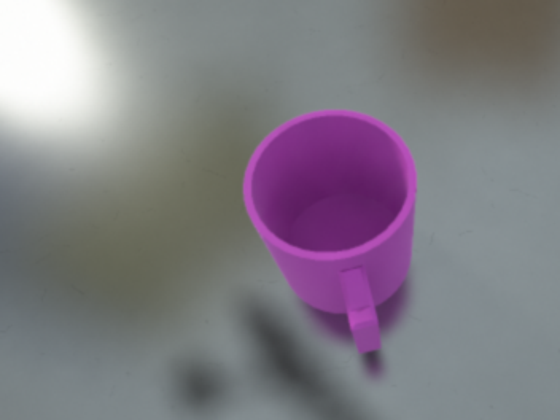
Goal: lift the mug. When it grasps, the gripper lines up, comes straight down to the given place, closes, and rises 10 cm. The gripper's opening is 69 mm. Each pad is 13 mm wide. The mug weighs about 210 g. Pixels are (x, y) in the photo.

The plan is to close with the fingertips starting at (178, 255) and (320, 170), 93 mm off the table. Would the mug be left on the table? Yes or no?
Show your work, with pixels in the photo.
Way in: clear.
Between the pads: nothing. They close 10 mm short of it.
Answer: Yes
